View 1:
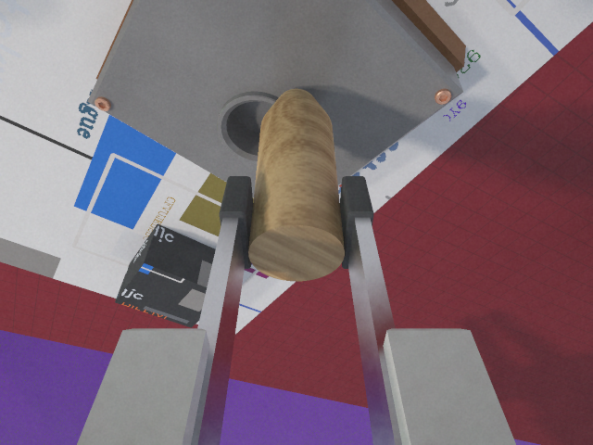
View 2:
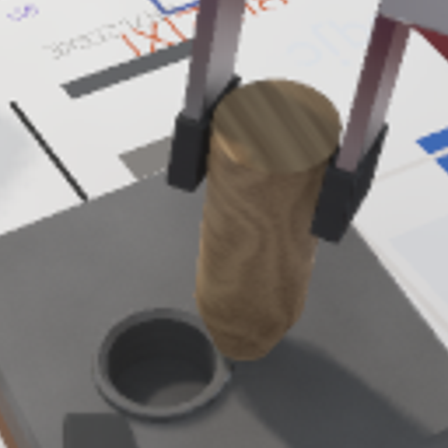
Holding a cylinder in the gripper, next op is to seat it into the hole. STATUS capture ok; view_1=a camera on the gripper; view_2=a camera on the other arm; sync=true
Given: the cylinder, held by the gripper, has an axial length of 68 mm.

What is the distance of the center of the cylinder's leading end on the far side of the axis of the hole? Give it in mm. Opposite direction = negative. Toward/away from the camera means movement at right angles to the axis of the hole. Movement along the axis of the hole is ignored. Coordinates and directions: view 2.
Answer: 6
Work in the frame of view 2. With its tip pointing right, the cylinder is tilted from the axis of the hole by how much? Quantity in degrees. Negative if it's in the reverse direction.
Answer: -3
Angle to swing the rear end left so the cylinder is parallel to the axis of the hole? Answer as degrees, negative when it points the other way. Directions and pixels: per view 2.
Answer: 3
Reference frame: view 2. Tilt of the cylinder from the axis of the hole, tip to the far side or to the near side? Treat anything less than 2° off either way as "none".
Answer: none
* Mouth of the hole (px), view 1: (258,133)
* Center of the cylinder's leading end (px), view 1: (296,106)
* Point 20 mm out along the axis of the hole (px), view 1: (251,166)
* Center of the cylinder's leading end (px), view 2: (243,335)
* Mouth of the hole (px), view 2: (161,357)
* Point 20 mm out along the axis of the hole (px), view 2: (160,304)
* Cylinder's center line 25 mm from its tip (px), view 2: (254,268)
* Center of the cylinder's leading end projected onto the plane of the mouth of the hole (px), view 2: (243,337)
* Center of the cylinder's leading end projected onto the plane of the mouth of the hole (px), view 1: (296,105)
